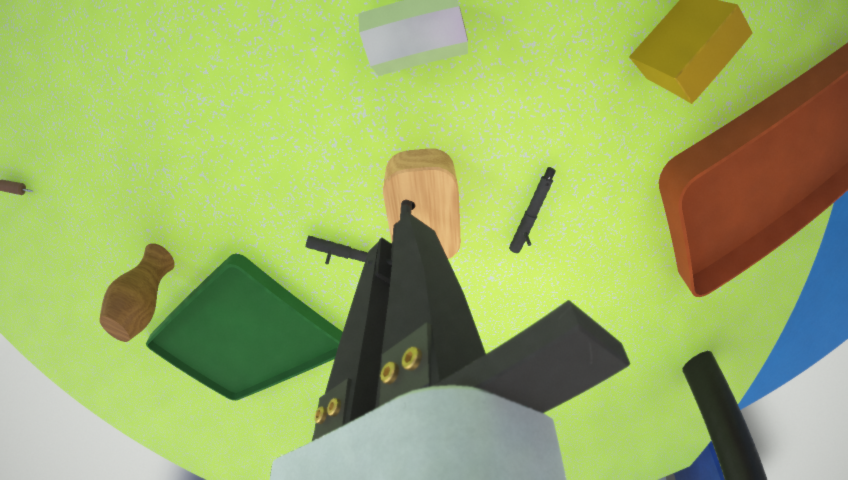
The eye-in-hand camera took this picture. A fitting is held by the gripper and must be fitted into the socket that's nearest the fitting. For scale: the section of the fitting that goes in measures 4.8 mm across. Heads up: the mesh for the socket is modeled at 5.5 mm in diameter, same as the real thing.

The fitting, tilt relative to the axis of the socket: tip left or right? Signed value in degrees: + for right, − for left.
1
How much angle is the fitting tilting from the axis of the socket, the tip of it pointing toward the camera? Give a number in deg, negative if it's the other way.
1
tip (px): x=406, y=203
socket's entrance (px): x=409, y=205
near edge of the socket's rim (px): x=409, y=200
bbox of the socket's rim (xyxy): [403, 200, 415, 210]
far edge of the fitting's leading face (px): x=406, y=208
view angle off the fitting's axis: 33 deg
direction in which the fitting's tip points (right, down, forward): [0.00, -0.63, 0.78]
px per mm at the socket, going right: 2.1
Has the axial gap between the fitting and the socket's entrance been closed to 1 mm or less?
yes
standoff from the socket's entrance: 0 mm
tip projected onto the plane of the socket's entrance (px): x=406, y=203
